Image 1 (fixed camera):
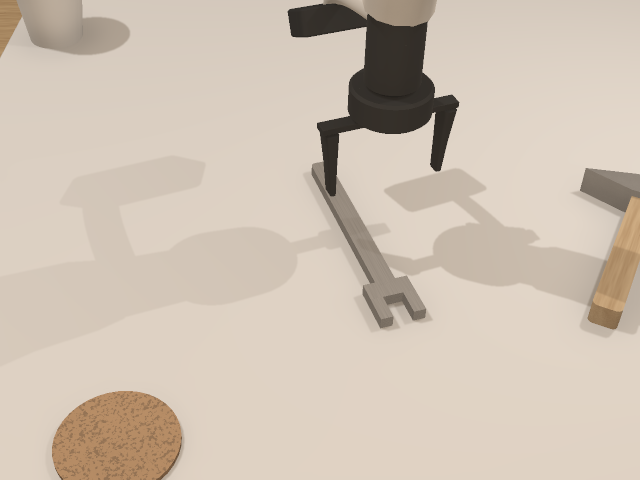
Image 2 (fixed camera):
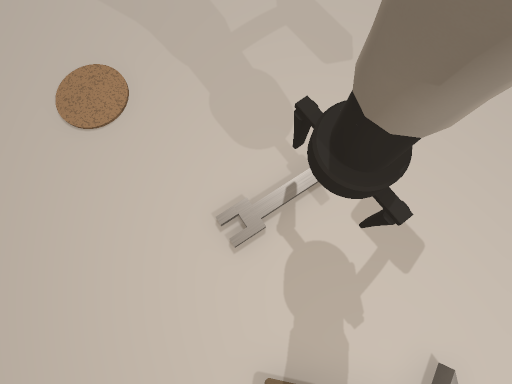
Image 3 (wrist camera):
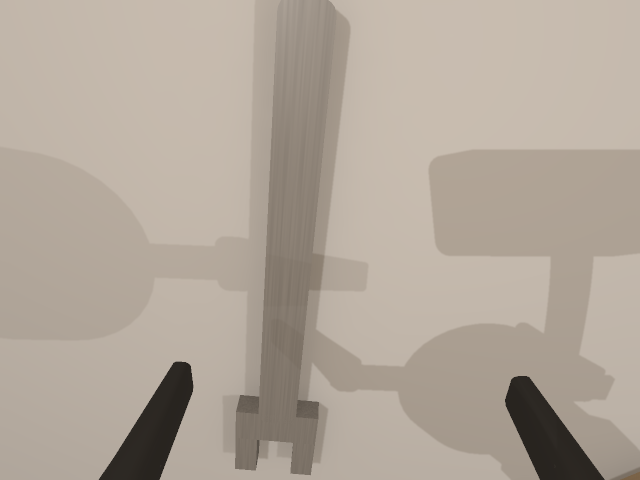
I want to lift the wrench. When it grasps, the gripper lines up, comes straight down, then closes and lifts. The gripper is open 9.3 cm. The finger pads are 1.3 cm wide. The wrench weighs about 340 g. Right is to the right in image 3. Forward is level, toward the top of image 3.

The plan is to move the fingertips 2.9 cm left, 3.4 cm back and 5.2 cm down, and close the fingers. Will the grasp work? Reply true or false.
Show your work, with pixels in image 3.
Open fingertips: (172, 348) and (381, 357)
Their height above the table: 0.5 cm
Way in: clear.
The fingers overlap it by 0.5 cm from their tips.
Width at the pads: 1.7 cm
Once gripped, the pads press on it head-on.
Weight: about 340 g
Center of mass: (285, 312), 2.2 cm horizontally from the middle of where it's gripped
The pads can hold that.
Answer: true

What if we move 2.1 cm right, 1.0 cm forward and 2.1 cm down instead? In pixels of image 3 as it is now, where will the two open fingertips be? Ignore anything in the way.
(270, 308) and (553, 320)

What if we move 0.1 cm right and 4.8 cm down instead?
(231, 289) and (465, 298)

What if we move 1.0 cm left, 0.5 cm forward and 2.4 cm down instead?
(182, 312) and (453, 323)

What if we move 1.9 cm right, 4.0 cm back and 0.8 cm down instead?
(266, 446) and (530, 457)
